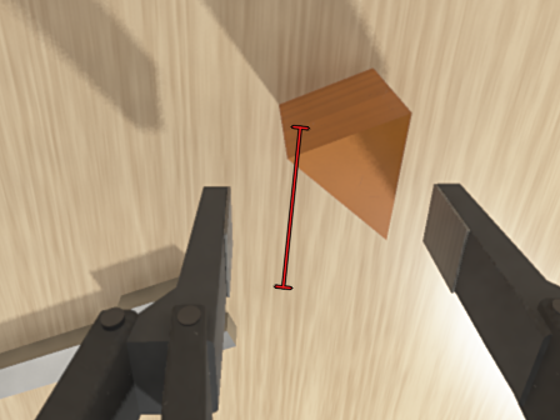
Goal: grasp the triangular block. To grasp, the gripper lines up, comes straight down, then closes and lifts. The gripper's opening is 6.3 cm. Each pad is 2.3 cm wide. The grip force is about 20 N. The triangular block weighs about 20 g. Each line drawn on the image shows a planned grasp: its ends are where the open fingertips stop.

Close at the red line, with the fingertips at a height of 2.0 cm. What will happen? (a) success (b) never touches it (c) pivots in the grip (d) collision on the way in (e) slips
d
